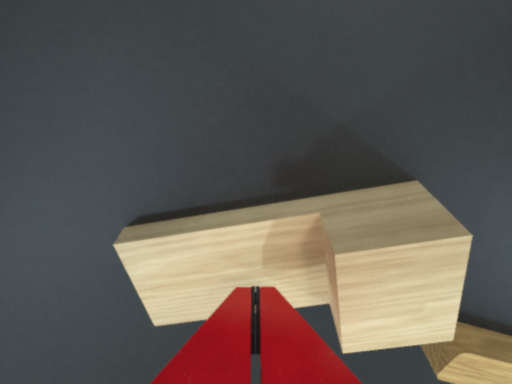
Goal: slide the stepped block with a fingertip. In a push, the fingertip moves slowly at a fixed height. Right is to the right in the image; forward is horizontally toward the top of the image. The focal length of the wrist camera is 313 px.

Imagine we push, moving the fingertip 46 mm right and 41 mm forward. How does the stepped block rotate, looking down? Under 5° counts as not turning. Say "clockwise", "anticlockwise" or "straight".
clockwise

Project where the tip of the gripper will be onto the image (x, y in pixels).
(382, 216)

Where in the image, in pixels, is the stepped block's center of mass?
(315, 265)

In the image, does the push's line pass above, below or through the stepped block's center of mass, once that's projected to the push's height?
Above it

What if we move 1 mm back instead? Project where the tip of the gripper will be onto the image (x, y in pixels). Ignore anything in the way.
(255, 297)

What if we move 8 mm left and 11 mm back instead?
(237, 314)

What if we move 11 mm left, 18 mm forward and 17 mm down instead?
(230, 238)
